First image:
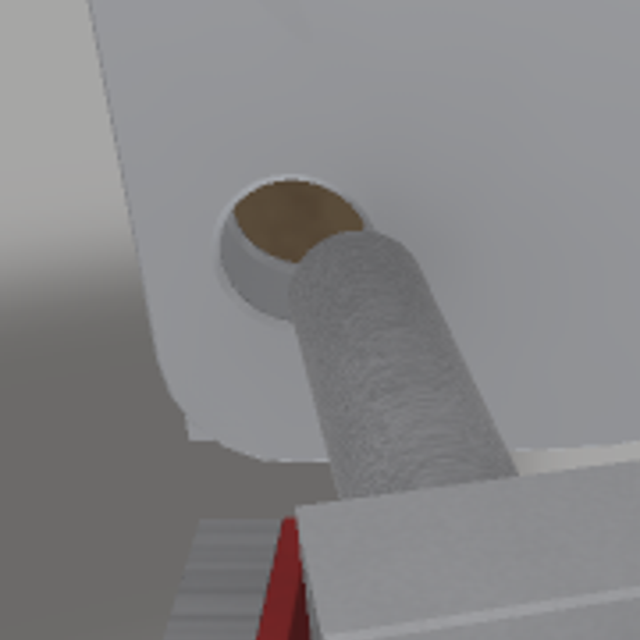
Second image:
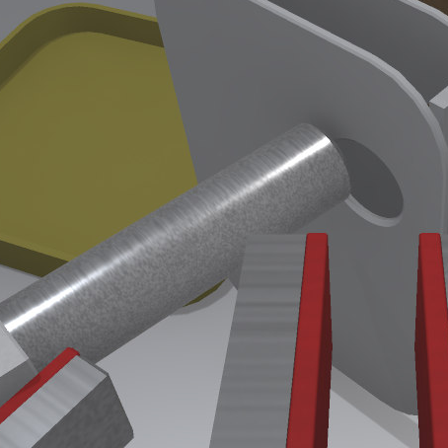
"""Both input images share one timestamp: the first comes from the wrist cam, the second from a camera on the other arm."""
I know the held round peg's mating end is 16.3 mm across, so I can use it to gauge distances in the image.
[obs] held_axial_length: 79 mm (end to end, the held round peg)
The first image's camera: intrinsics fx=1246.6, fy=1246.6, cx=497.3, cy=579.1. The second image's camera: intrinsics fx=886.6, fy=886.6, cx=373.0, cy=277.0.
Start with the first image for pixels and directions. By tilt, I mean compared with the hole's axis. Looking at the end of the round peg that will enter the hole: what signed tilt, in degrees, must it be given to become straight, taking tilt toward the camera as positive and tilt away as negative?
2°

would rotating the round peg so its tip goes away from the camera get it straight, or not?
no

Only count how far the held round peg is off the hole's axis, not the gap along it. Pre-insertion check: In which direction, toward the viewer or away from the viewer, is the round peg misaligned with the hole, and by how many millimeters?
Away from the viewer, 3.1 mm

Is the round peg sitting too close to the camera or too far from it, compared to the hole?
Too far

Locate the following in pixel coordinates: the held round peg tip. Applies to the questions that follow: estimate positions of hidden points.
(356, 292)

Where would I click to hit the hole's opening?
(296, 256)

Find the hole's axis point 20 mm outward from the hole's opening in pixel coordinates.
(290, 335)

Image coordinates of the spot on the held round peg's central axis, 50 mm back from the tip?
(441, 524)

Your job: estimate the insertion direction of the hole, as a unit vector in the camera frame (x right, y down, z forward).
[-0.10, -0.62, 0.78]

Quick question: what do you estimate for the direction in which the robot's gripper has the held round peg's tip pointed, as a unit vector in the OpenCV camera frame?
[-0.24, -0.59, 0.77]

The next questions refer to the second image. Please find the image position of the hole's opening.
(363, 183)

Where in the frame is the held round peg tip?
(327, 159)

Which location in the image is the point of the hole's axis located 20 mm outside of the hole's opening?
(289, 245)

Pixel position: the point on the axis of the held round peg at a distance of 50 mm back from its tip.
(92, 306)

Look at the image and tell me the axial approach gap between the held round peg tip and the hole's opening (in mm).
2.3 mm

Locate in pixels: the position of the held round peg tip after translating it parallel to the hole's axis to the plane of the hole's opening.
(335, 152)

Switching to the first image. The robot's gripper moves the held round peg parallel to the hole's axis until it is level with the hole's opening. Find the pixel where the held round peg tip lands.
(356, 284)

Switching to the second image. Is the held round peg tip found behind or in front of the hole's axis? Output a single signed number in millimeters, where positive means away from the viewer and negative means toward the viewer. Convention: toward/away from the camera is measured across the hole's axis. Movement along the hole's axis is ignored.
0.8

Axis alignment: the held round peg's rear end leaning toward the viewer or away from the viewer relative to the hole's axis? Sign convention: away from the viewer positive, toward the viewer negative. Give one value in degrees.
6
